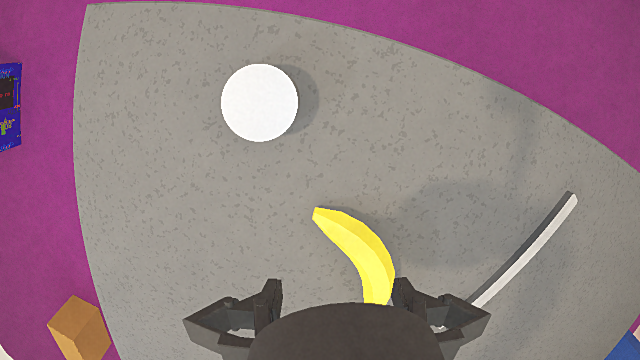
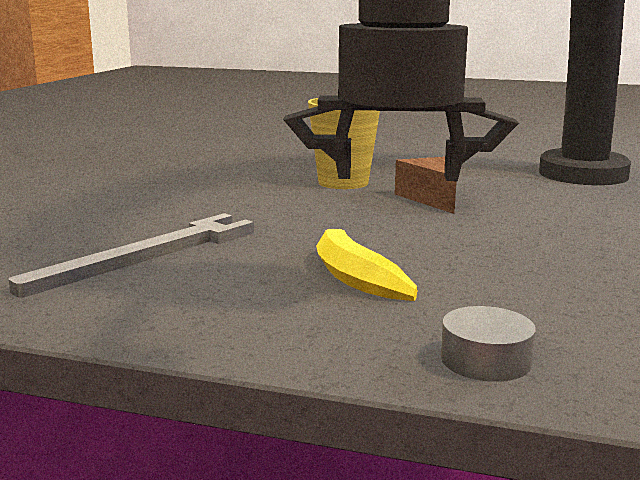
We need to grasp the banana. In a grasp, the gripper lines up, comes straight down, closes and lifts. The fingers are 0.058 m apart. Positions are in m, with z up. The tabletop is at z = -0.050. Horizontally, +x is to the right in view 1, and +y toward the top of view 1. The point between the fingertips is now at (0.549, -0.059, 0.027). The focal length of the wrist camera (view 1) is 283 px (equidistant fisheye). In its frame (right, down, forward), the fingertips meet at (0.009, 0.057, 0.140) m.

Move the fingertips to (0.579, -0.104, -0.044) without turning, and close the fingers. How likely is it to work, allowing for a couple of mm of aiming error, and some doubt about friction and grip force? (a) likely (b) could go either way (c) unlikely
a
